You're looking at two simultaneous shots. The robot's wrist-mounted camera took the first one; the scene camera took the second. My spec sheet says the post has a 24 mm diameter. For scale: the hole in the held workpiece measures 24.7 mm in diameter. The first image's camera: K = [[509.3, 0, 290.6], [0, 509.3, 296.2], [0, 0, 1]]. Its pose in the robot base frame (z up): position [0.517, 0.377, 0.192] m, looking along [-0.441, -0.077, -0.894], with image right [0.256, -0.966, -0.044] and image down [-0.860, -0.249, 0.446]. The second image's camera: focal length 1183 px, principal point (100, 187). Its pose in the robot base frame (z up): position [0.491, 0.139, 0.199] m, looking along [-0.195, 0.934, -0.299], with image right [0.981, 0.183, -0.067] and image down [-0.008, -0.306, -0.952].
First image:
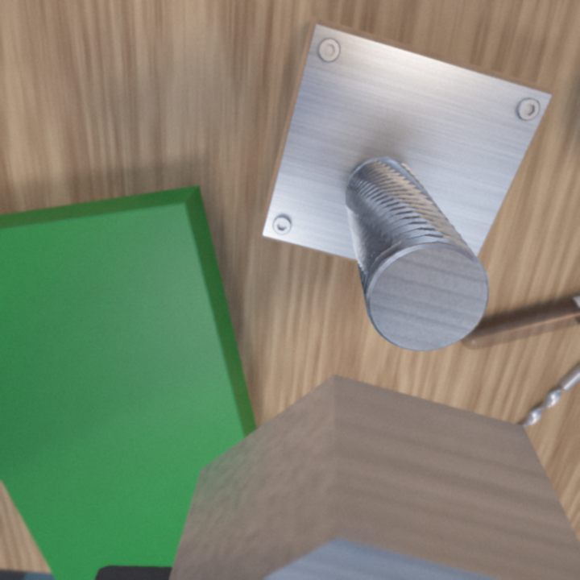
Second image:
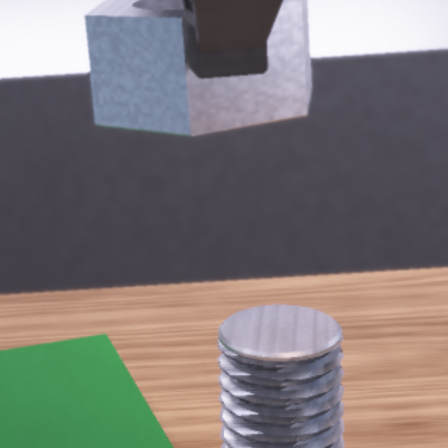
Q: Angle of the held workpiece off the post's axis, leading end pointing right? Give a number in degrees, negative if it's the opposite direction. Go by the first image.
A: 2

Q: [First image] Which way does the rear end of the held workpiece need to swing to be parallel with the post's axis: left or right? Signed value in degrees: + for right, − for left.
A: 2
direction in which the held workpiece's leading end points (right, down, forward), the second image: [0.10, 0.96, 0.28]

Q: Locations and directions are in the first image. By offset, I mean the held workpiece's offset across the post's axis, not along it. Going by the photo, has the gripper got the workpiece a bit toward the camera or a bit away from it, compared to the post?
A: A bit away from the camera, 5 mm.

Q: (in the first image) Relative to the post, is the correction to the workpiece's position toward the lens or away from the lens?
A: Toward the lens
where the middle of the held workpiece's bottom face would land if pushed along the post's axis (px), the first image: (350, 344)
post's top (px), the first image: (427, 301)
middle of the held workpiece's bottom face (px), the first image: (369, 510)
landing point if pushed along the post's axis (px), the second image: (214, 303)
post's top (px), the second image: (279, 327)
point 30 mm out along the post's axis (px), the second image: (275, 175)
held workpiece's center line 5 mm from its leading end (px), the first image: (372, 545)
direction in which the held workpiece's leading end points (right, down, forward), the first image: [0.07, -0.47, 0.88]
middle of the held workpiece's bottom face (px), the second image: (206, 106)
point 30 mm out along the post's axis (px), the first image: (471, 401)

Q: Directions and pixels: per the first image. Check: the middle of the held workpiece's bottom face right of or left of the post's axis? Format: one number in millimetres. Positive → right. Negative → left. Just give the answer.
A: -16

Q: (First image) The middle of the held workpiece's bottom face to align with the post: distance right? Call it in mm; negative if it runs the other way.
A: 16

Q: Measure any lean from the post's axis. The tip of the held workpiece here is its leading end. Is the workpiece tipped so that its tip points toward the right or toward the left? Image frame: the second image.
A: Its tip points toward the right.
